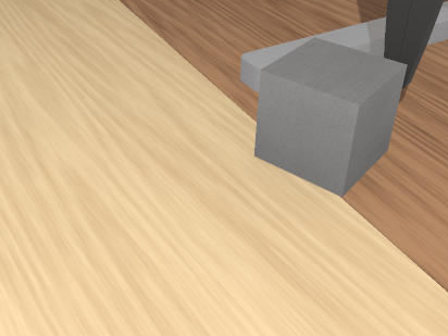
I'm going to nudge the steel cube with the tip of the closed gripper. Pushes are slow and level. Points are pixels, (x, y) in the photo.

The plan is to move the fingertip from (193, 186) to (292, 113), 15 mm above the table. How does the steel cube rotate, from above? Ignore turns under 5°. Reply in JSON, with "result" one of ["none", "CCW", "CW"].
{"result": "CW"}
